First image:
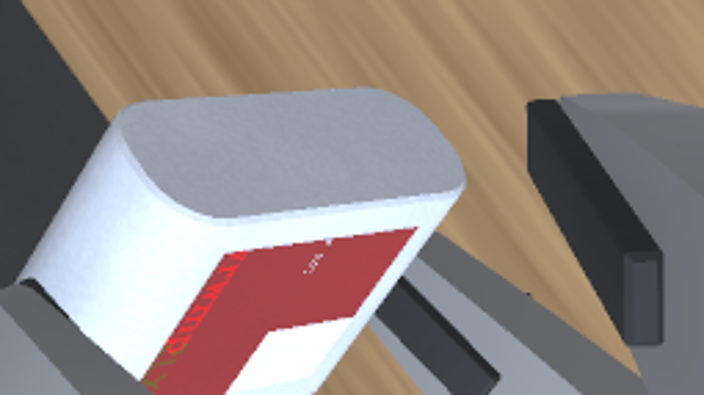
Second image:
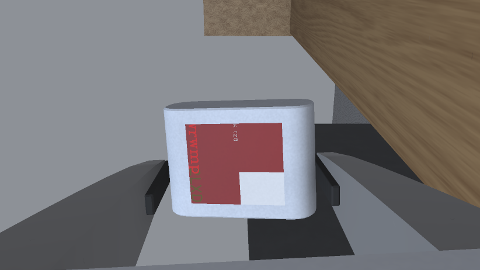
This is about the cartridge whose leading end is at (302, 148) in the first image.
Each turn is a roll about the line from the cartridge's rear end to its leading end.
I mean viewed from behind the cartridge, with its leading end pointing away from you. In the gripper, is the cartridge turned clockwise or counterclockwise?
Counterclockwise
